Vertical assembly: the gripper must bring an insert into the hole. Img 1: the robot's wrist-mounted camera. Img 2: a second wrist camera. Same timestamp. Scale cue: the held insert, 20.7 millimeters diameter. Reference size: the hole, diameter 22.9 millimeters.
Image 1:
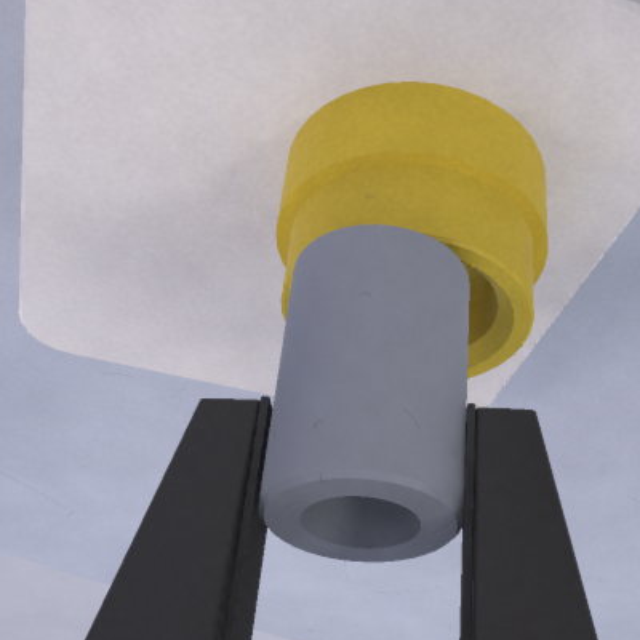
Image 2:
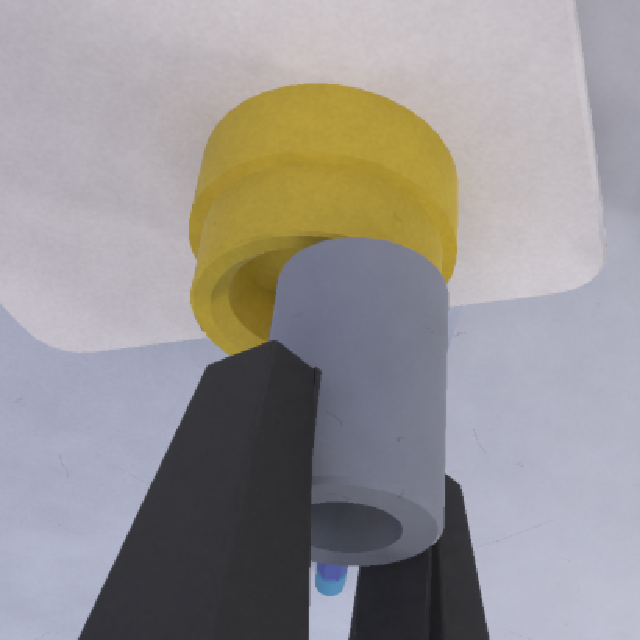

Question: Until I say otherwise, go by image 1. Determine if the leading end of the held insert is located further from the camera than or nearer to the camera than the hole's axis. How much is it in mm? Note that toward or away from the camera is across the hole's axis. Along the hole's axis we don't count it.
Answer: 9 mm nearer
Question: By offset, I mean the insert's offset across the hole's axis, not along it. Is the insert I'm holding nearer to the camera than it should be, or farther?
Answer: It's nearer than it should be.
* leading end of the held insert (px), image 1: [381, 283]
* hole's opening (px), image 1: [407, 318]
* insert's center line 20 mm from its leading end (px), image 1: [369, 430]
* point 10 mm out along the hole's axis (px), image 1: [403, 385]
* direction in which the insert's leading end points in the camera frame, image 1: [0.02, -0.83, 0.56]
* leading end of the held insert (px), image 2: [363, 294]
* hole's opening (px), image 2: [316, 317]
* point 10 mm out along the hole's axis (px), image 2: [309, 382]
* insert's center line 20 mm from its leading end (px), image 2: [351, 437]
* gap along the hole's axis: 2 mm
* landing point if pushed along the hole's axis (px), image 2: [364, 281]
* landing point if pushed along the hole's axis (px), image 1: [382, 269]
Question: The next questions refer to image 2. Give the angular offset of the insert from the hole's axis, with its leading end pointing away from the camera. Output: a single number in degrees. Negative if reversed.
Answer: 0
